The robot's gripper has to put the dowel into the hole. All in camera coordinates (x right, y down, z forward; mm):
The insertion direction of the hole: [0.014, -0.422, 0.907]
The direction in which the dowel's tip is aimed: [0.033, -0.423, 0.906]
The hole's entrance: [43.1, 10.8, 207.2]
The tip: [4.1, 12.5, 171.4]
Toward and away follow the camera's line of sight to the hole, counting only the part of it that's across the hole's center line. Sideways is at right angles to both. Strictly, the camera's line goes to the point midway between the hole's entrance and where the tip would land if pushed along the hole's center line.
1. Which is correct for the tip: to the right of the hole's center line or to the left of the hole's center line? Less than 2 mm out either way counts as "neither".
Left

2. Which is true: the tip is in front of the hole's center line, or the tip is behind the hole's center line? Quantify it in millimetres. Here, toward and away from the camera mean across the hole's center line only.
22 mm in front

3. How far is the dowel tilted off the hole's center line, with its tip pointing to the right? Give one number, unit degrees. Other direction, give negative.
1
